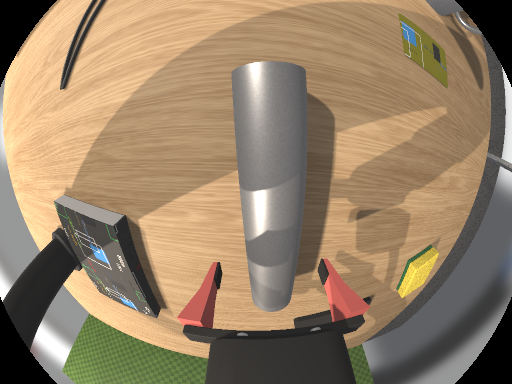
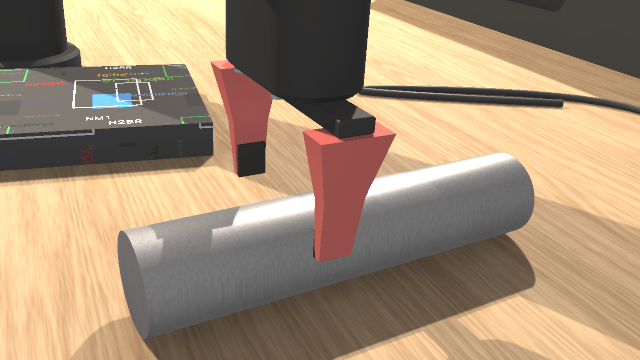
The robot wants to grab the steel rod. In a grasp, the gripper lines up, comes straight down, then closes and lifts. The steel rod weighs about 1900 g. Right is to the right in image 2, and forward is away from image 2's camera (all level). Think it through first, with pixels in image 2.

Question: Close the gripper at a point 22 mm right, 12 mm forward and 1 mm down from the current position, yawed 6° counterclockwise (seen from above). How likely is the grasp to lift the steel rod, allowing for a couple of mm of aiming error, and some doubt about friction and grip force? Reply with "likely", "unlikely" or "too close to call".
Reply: Open fingertips: (295, 169) and (392, 238)
Their height above the table: 36 mm
Way in: clear.
The fingers overlap it by 5 mm from their tips.
They meet a corner or a slope.
That's too steep for friction to hold.
Answer: unlikely
